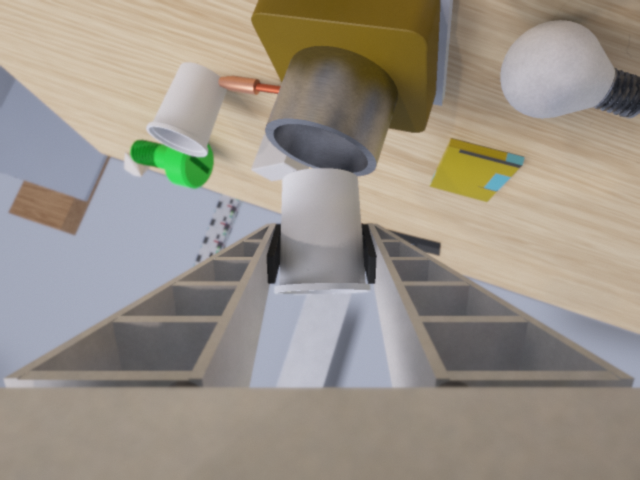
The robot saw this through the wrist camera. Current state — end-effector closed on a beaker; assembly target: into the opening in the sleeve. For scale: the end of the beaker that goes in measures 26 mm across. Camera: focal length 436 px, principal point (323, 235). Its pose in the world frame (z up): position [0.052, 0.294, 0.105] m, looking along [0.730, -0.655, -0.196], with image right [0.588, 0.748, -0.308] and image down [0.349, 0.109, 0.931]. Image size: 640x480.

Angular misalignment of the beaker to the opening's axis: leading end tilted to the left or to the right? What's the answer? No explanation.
Left
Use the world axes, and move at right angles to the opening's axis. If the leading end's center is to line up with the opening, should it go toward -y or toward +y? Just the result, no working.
-y
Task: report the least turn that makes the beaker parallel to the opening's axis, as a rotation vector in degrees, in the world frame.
[14, -13, 0]
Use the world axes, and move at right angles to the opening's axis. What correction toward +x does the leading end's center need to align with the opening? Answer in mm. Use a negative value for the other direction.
-2.7
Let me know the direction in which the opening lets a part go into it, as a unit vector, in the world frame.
[0.00, 0.00, -1.00]
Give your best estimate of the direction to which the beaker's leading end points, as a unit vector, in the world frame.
[-0.23, -0.23, -0.94]
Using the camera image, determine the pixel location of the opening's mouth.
(320, 150)
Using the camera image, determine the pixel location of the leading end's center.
(320, 180)
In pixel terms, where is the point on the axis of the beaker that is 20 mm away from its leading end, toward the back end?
(321, 237)
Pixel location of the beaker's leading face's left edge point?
(282, 179)
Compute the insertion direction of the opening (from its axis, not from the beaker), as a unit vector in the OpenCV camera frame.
[0.31, -0.93, 0.20]
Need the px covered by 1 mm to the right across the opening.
2.9
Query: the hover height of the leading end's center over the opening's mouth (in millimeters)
10.1
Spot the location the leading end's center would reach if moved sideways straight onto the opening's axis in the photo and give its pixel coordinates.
(311, 176)
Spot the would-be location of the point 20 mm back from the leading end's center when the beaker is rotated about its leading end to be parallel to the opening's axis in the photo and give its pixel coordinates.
(302, 234)
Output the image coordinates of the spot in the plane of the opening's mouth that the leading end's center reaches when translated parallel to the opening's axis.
(329, 154)
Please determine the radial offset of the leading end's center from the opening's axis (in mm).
3.4
